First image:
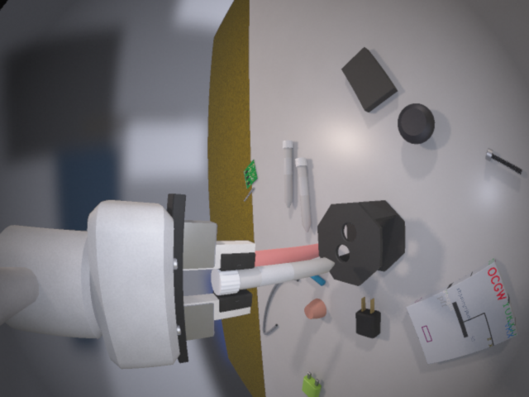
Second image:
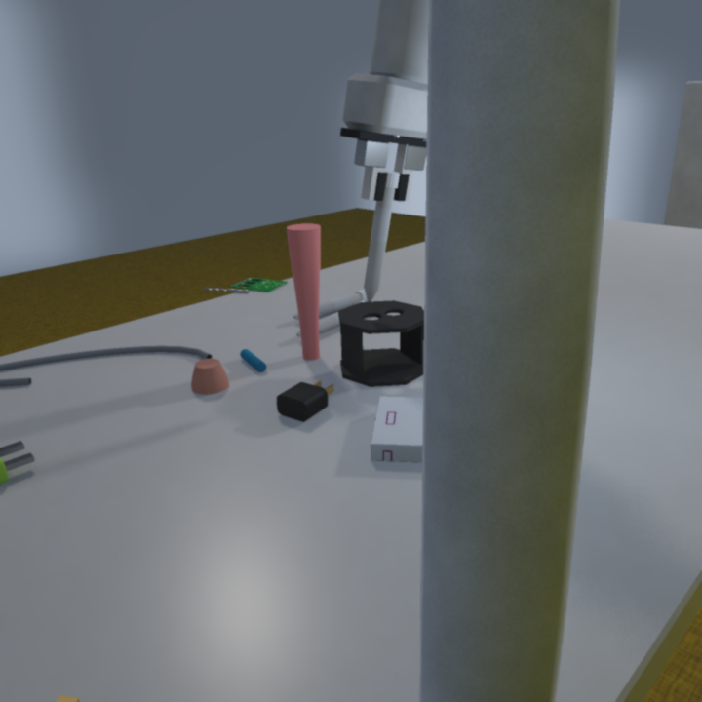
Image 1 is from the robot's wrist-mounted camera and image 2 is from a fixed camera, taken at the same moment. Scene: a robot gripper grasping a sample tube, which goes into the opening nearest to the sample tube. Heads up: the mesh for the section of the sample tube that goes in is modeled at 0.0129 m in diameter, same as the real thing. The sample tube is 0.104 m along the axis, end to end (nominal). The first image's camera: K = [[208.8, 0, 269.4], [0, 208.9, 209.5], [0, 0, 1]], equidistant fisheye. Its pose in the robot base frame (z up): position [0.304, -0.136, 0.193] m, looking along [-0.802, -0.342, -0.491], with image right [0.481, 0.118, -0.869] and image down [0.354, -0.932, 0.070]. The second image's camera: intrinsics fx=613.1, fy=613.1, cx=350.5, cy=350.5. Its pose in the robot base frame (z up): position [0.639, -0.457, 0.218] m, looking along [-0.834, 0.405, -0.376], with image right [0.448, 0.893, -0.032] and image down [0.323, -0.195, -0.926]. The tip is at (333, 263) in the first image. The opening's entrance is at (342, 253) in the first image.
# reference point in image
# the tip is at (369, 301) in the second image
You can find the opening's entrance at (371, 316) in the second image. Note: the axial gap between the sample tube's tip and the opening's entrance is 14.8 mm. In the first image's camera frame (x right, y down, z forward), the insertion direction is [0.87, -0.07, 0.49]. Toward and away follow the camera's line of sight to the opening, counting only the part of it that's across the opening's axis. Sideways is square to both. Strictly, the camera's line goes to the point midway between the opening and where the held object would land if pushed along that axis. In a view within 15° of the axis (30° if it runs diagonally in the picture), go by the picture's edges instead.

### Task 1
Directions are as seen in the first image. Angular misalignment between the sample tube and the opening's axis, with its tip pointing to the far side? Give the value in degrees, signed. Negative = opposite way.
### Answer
+9
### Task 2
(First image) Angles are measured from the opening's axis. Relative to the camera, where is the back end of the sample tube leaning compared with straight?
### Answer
Toward the camera
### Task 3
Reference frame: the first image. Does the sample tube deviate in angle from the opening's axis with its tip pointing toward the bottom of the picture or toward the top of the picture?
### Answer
down
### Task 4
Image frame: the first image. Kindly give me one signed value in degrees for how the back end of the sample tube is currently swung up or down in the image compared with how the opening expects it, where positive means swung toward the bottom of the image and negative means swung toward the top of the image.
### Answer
-4°
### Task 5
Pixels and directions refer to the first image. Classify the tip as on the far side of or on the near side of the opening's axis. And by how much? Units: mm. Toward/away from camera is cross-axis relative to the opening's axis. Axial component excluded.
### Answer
0 mm
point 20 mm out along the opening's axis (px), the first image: (326, 258)
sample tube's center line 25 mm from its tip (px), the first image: (313, 267)
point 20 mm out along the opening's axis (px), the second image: (370, 293)
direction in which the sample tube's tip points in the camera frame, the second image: [-0.14, 0.93, 0.35]
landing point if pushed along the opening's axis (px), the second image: (369, 318)
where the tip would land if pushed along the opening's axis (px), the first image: (344, 259)
